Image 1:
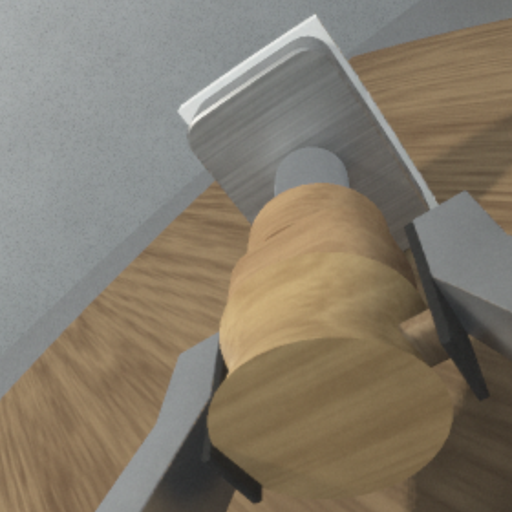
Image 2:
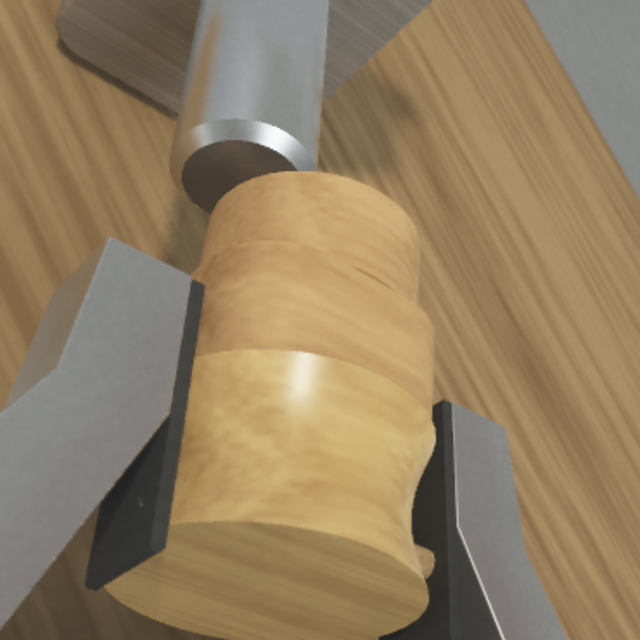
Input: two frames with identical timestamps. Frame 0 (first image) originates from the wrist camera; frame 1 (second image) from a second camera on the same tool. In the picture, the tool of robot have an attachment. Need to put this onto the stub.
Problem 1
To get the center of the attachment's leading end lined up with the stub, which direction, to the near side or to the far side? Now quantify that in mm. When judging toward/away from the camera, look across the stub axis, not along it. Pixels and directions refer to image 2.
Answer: 4.4 mm to the far side
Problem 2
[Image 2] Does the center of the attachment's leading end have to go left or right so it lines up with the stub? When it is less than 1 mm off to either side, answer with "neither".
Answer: left
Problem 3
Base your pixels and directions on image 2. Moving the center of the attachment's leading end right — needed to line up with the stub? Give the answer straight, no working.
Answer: no
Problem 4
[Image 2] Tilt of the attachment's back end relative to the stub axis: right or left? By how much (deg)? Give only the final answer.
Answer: 3° left
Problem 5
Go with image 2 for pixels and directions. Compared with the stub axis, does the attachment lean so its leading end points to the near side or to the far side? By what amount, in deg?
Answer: 2° to the near side
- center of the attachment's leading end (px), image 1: [319, 245]
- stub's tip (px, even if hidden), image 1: [315, 261]
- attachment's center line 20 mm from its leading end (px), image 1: [323, 309]
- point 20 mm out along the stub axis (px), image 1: [318, 313]
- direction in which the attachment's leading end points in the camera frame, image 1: [-0.02, -0.60, 0.80]
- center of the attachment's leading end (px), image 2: [315, 242]
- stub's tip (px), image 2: [242, 183]
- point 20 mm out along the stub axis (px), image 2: [227, 295]
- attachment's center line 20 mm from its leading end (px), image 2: [296, 371]
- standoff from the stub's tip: 13.3 mm
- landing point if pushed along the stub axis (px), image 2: [320, 170]
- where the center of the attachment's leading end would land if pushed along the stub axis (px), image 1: [317, 215]
